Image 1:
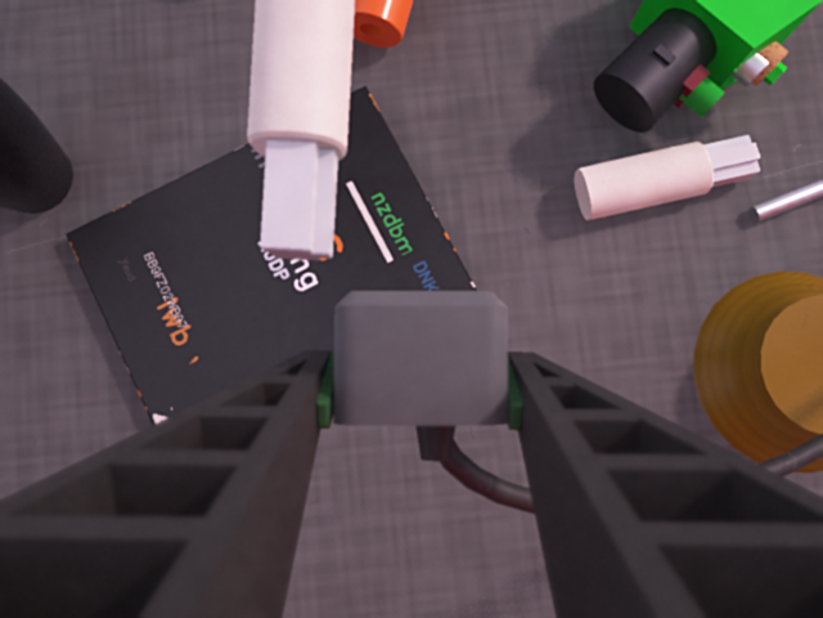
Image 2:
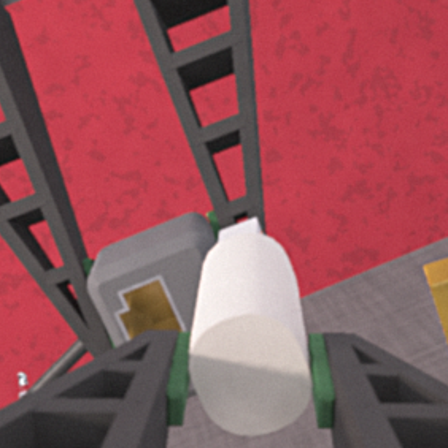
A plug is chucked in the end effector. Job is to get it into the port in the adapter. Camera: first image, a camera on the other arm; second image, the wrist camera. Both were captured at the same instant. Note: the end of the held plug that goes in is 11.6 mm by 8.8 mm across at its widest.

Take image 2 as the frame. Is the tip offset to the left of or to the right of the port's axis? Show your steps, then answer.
Tip at [250, 254], port at [154, 316]
Gap along the axis ≈ 5.4 mm
Pushed straight in, it lands at [248, 246]
Its miss has a component of 94.3 px to the right
Scale that way ≈ 5.58 px/mm
Offset = 94.3 / 5.58 = 16.9 mm
So: right
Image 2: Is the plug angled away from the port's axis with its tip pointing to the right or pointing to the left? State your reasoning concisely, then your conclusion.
Tip at [250, 254]
50 mm back along its center line: [250, 368]
If it were straight, that would be at [271, 366]
The difference has a component of 21.1 px to the left
At about 8.35 px/mm, that's 21.1 / 8.35 = 2.5 mm
Its tail end leans asin(2.5 / 50) = 3° that way, so its tip points to the right
So: right
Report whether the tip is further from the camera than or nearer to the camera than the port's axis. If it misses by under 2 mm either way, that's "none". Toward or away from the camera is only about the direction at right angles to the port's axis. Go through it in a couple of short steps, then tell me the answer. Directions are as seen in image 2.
Image 2: tip at [250, 254], port at [154, 316]
Image 1: tip at [291, 255], port at [435, 296]
Let g be the gap along the axis, d the offset away from image 2's camera, and s the offset to the right in image 2
s ≈ 16.9 mm
In image 2 it looks -12.8 mm out along the axis: 0.34 g + 0.93 d - 0.14 s = -12.8
In image 1 it looks 5.9 mm out along the axis: 1.0 g - 0.08 d - 0.03 s = 5.9
Solving: g = 5.4 mm, d = -13.2 mm
So: nearer
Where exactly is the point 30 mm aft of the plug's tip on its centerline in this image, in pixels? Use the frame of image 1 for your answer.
[303, 48]
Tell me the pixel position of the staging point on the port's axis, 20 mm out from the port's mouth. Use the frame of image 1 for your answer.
[435, 164]
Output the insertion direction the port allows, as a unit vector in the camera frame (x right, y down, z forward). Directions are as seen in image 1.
[0.00, 1.00, -0.06]
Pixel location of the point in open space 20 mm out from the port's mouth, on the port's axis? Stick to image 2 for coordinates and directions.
[148, 357]
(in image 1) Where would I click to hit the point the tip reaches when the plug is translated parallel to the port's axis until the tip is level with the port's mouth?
[291, 293]
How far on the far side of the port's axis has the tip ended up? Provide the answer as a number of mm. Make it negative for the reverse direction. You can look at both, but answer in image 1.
-4.5
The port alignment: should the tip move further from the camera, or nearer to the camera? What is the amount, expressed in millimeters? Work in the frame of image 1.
further, 4.5 mm
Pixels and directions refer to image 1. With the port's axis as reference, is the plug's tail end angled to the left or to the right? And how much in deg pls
right, 3°
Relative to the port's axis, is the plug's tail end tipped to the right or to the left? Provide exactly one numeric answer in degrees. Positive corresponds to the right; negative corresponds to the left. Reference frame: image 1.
3
